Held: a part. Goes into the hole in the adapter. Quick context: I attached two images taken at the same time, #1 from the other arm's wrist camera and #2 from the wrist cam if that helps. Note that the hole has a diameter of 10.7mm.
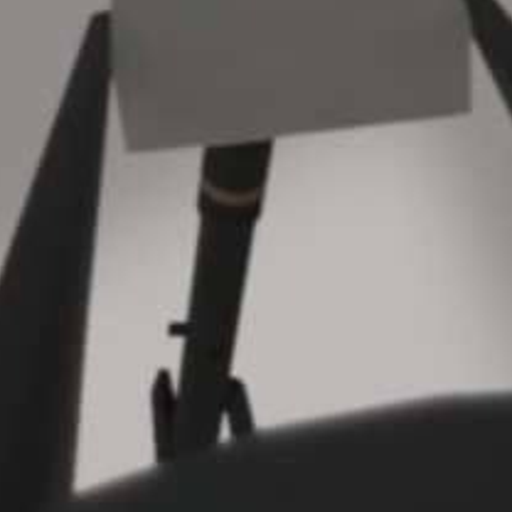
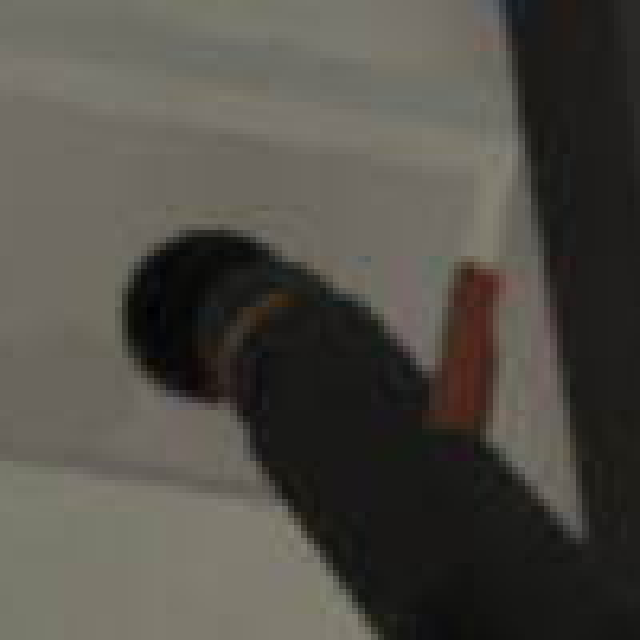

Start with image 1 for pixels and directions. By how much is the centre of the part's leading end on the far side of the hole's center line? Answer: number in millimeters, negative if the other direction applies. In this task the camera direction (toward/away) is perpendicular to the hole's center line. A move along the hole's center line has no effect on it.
2.4
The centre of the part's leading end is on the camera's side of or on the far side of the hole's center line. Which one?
far side
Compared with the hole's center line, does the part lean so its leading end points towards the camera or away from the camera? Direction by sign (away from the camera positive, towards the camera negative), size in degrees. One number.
-4.2
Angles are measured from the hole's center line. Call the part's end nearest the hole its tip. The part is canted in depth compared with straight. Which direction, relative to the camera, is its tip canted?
Toward the camera
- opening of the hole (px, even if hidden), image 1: (261, 86)
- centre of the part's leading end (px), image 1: (241, 126)
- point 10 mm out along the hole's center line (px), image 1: (268, 145)
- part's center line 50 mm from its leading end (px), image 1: (205, 363)
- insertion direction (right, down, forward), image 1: [-0.09, -0.84, -0.54]
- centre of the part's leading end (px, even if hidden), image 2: (270, 331)
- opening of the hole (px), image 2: (212, 318)
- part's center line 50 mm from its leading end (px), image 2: (483, 602)
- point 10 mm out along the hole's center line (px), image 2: (210, 367)
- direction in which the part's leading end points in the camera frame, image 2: [-0.28, -0.29, 0.91]
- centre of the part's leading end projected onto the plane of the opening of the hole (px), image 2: (269, 291)
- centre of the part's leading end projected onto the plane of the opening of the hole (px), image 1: (235, 78)
